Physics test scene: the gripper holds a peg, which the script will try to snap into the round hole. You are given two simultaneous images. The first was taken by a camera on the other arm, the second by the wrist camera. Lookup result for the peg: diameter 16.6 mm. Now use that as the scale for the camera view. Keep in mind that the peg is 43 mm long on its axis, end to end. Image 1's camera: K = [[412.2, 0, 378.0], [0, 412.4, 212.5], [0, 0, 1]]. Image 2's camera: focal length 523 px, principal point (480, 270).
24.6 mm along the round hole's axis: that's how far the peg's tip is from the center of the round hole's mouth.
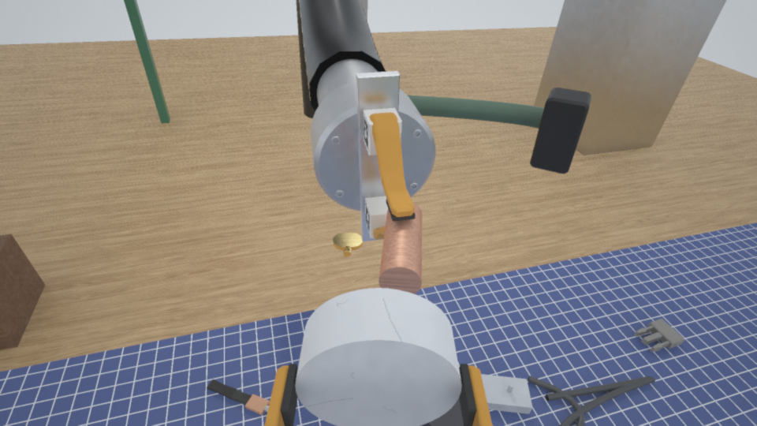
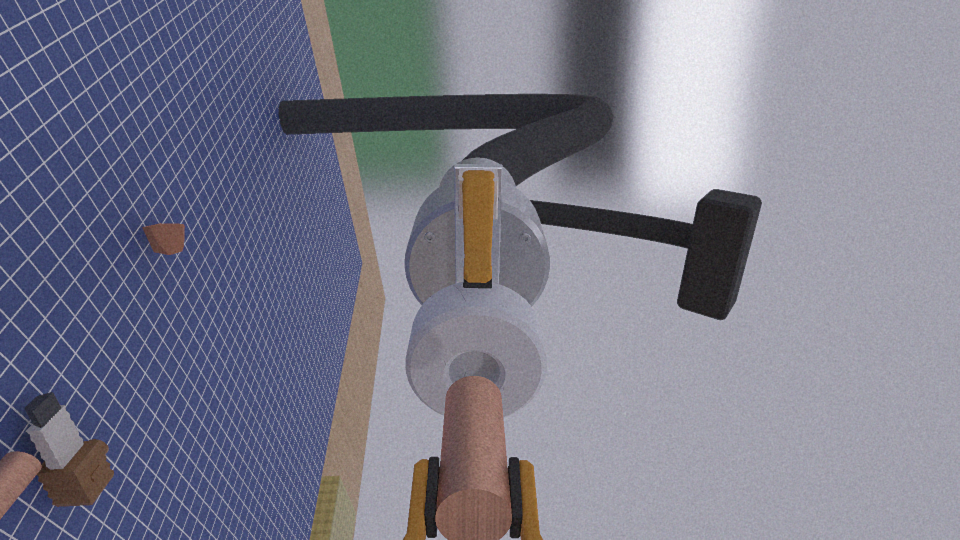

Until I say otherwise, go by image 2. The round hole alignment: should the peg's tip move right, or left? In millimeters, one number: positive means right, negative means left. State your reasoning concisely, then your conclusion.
Tip at (473, 400), round hole at (474, 375)
Gap along the axis ≈ 24.6 mm
Pushed straight in, it lands at (474, 351)
Its miss has a component of 0.4 px left
Scale that way ≈ 2.94 px/mm
Offset = 0.4 / 2.94 = 0.1 mm
Answer: 0.1
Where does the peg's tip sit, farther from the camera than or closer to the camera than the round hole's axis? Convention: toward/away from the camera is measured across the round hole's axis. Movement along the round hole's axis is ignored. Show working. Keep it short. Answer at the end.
Image 2: tip at (473, 400), round hole at (474, 375)
Image 1: tip at (400, 282), round hole at (373, 335)
Let g be the gap along the axis, d the offset away from image 2's camera, and s the offset to the right in image 2
s ≈ -0.1 mm
In image 2 it looks 7.0 mm out along the axis: 0.61 g + 0.79 d = 7.0
In image 1 it looks 19.7 mm out along the axis: 0.8 g - 0.01 d + 0.6 s = 19.7
Solving: g = 24.6 mm, d = -10.1 mm
Answer: closer
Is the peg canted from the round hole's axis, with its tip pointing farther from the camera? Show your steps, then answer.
Tip at (473, 400)
30 mm back along its center line: (473, 474)
If it were straight, that would be at (472, 482)
The difference has a component of 8.0 px closer to the camera
At about 2.98 px/mm, that's 8.0 / 2.98 = 2.7 mm
Its tail end leans asin(2.7 / 30) = 5° that way, so its tip points farther from the camera
Answer: yes
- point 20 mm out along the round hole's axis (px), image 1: (373, 291)
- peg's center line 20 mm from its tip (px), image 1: (402, 248)
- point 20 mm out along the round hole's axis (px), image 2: (473, 415)
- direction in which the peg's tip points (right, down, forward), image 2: [-0.01, -0.36, 0.93]
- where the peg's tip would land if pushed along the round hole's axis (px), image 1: (403, 335)
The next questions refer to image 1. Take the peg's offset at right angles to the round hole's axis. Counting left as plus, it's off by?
-10.1 mm
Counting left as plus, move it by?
10.1 mm
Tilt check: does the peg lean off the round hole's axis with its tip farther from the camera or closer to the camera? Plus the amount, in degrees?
0 degrees
